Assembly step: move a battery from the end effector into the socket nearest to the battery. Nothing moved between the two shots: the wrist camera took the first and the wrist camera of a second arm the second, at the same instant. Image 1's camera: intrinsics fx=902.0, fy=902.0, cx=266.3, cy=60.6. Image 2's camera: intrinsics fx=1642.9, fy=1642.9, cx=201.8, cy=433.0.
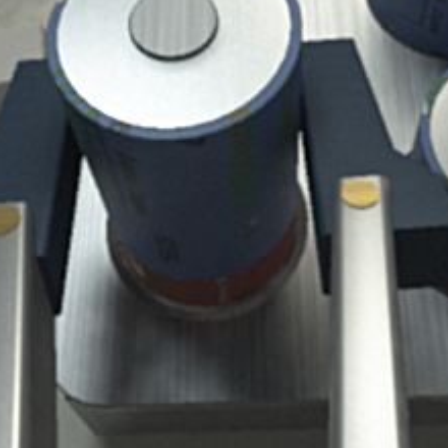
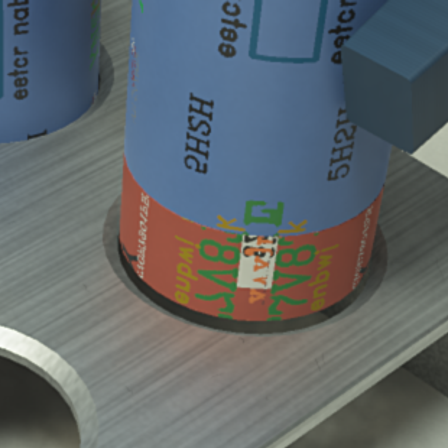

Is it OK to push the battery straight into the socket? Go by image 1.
Yes. It's lined up and straight, so guide it straight in.
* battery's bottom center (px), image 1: [207, 219]
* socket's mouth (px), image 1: [207, 220]
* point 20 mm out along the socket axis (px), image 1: [198, 171]
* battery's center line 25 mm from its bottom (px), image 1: [196, 156]
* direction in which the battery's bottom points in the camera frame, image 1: [0.02, 0.55, 0.83]
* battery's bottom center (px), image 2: [245, 239]
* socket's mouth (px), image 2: [245, 240]
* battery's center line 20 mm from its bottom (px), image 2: [261, 111]
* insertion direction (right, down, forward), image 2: [-0.08, 0.70, 0.71]
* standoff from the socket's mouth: 0 mm
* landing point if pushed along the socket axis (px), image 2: [245, 240]
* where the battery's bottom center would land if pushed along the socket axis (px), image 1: [207, 220]

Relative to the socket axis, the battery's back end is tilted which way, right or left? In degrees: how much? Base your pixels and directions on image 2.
0°
